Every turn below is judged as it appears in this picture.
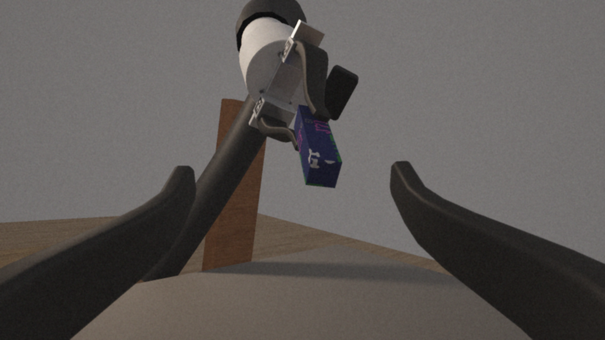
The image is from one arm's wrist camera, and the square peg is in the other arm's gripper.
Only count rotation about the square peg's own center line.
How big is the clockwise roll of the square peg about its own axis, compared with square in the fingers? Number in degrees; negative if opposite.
-16
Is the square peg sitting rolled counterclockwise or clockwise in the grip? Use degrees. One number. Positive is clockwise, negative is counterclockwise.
-16
